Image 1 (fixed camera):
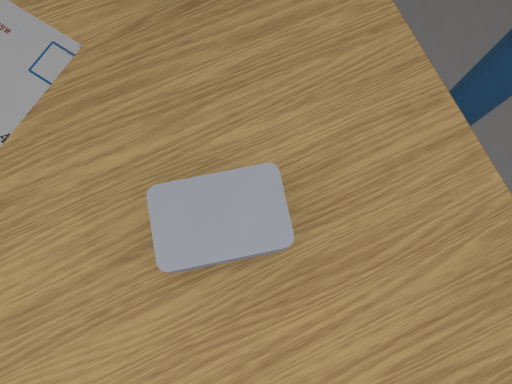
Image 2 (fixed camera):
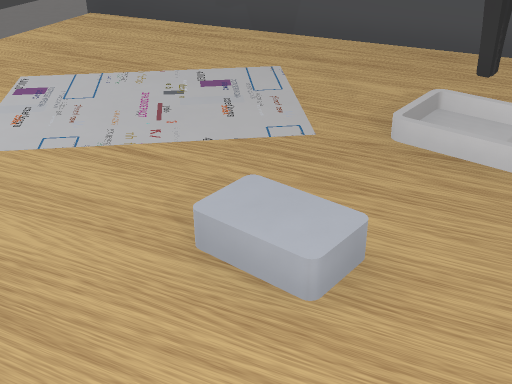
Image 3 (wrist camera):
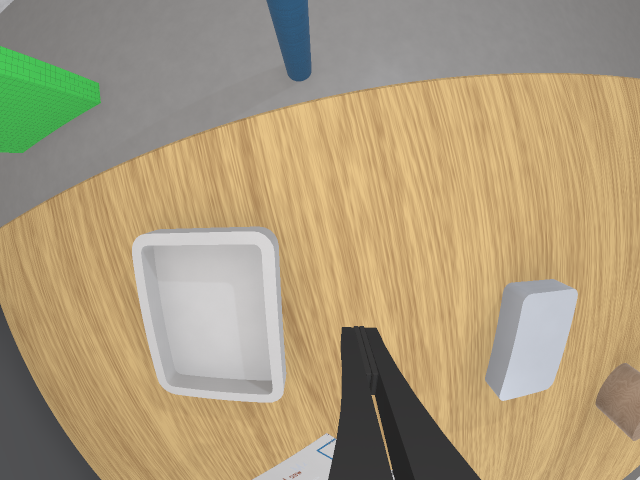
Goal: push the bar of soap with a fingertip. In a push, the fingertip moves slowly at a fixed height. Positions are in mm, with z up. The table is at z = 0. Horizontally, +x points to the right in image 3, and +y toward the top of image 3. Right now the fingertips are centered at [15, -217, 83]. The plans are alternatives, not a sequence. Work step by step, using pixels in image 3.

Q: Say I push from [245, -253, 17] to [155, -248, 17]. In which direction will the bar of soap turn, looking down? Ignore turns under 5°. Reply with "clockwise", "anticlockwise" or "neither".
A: Center of mass: [531, 340]
Path: [597, 309] to [528, 315]
Looking along the push, its line passes 24 mm right of the center of mass.
Pushing on the right turns it counterclockwise.
Answer: anticlockwise

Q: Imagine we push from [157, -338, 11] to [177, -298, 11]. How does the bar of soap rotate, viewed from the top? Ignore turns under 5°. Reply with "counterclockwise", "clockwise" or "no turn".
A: Center of mass: [531, 340]
Path: [499, 405] to [529, 364]
Looking along the push, its line passes 19 mm right of the center of mass.
Pushing on the right turns it counterclockwise.
Answer: counterclockwise
